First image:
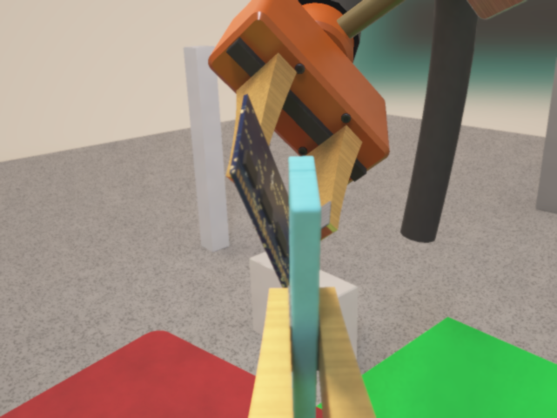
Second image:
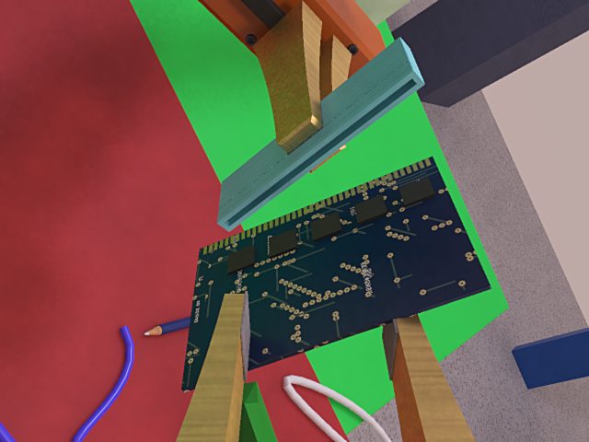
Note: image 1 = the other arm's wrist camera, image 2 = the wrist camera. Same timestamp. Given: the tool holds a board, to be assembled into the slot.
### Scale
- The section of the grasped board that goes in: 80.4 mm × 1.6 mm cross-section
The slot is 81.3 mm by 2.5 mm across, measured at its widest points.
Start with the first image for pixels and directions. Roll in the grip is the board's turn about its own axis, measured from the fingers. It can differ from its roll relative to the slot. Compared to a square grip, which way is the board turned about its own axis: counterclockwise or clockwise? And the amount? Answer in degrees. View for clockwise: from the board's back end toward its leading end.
Counterclockwise, 25°
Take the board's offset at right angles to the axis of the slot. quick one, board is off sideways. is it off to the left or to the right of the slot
to the left
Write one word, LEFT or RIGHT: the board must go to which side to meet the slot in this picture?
RIGHT
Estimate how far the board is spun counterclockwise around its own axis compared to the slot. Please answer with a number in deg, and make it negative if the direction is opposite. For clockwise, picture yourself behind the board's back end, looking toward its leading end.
-18
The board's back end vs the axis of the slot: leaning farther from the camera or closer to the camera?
Closer
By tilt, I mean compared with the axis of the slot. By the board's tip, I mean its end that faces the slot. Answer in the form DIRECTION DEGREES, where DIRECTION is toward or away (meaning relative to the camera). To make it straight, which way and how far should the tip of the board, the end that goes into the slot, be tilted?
toward 3
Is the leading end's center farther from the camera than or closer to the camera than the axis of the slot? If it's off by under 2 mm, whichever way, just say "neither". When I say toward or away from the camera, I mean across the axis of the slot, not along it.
Farther
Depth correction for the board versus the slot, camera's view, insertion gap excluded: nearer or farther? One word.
nearer
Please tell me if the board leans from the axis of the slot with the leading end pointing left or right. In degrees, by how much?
Left, 1°
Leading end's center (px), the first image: (280, 279)
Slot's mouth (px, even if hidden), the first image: (300, 292)
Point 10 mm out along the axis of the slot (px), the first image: (299, 270)
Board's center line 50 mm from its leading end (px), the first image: (282, 191)
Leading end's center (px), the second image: (311, 206)
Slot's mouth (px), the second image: (311, 159)
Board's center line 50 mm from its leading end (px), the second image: (325, 329)
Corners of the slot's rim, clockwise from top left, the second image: (225, 221), (409, 80), (414, 86), (230, 225)
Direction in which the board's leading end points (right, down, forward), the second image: [-0.06, -0.62, 0.78]
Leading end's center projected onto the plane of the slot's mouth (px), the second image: (309, 179)
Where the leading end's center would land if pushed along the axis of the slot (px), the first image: (281, 309)
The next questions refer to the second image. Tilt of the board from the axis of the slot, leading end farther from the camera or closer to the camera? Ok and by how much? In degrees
Farther, 3°
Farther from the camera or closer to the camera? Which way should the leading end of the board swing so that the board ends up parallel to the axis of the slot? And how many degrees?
Closer, 3°
